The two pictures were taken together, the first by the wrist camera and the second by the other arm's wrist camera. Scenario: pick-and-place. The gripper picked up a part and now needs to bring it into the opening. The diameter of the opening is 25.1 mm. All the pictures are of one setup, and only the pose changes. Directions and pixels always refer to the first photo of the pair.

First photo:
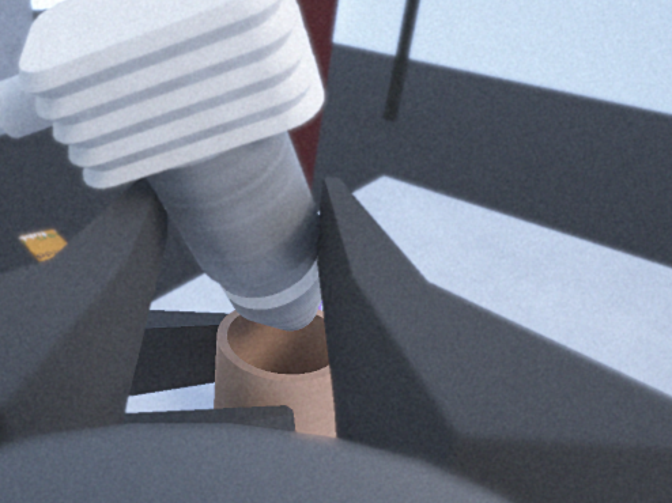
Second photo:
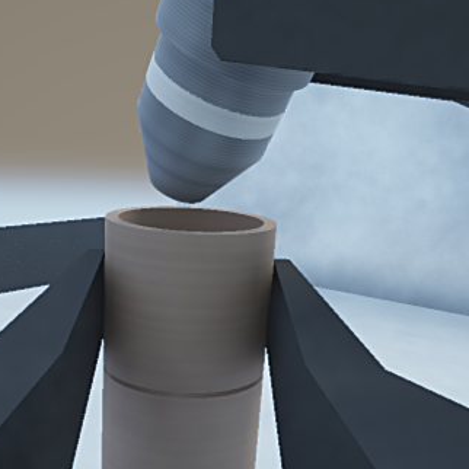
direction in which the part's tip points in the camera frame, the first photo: [0.34, 0.66, 0.67]

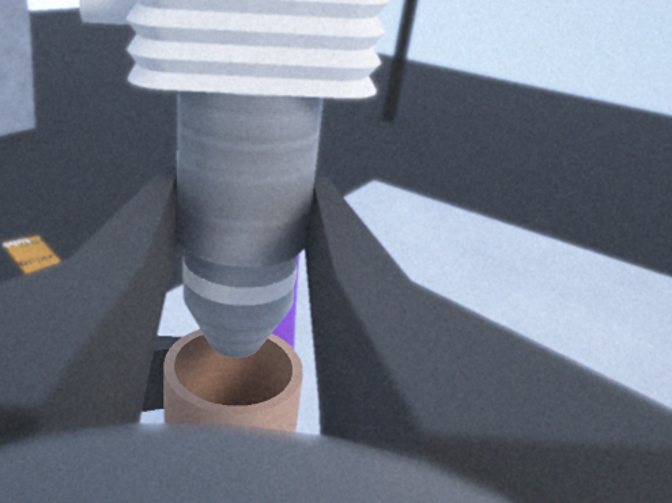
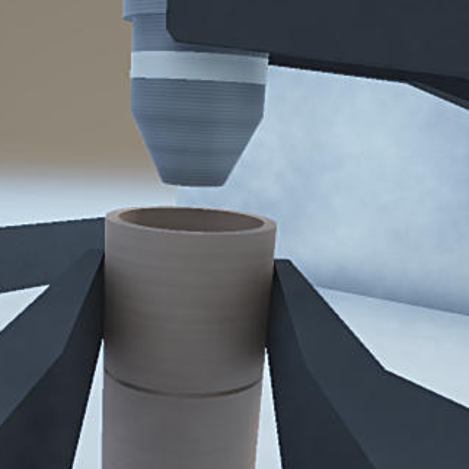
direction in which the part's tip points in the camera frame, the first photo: [-0.05, 0.89, 0.45]
